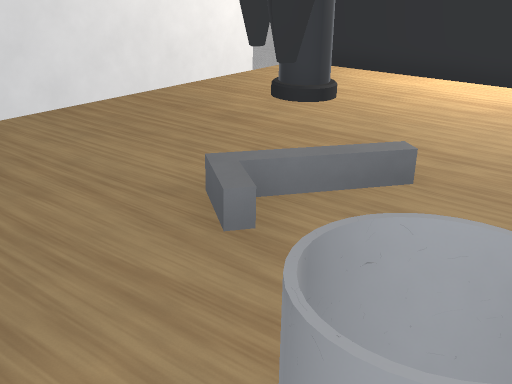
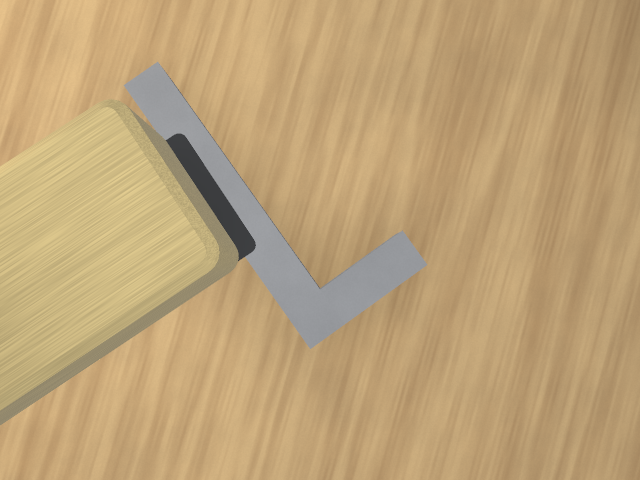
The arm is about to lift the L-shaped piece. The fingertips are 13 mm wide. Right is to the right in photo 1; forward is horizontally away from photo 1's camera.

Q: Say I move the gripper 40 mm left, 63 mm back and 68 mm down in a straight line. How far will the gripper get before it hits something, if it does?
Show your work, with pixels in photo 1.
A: Path of the gripper's tip: (270, 53) to (218, 155)
Height above the table: 93 mm to 24 mm
After 93 mm, a finger hits the L-shaped piece at (240, 168).
Answer: About 93 mm
